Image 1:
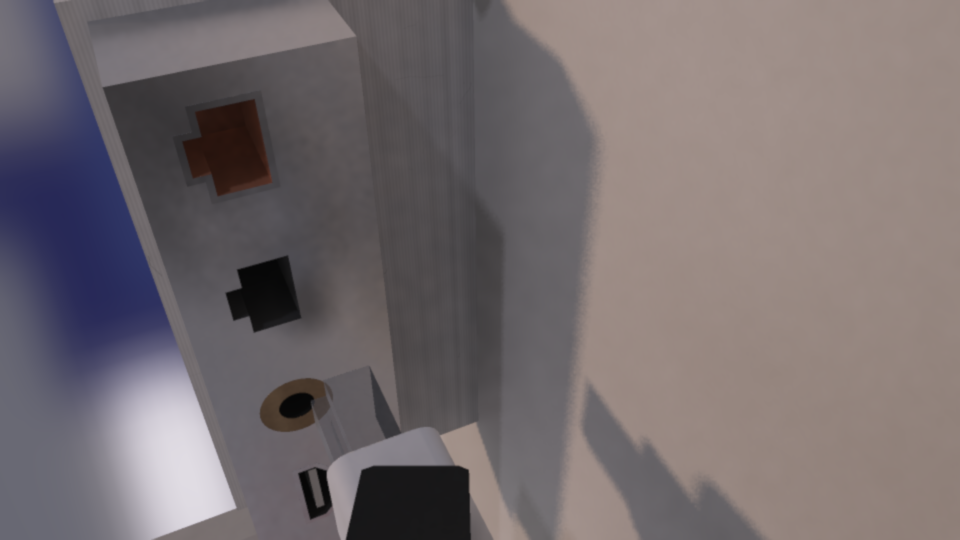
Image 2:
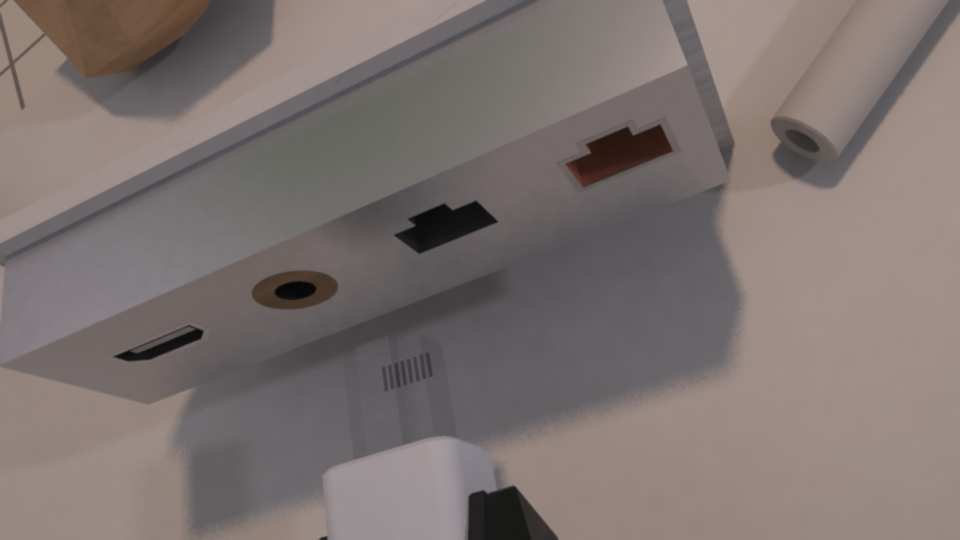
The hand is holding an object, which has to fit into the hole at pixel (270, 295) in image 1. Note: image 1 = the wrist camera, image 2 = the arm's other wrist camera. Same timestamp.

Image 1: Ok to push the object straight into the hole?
Not yet. Shift the object 0.0046 m to the left and 0.0144 m nearer to the camera. Then push it straight in.

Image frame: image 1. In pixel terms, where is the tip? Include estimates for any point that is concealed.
[350, 398]

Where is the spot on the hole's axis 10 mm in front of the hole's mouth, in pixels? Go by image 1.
[289, 342]

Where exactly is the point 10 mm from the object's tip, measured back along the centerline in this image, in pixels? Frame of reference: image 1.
[373, 451]

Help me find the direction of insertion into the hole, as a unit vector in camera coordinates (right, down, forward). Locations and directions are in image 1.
[-0.42, -0.60, 0.69]

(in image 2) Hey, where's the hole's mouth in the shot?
[446, 228]

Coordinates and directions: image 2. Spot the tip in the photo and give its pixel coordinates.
[392, 350]

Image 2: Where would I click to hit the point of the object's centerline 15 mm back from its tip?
[407, 460]

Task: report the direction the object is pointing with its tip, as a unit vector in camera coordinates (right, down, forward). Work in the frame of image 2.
[-0.17, -0.88, 0.43]

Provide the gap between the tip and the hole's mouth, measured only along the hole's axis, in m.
0.0107

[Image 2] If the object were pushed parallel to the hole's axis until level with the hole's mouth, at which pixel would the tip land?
[381, 280]

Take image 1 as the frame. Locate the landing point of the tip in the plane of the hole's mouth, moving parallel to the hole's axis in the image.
[328, 348]
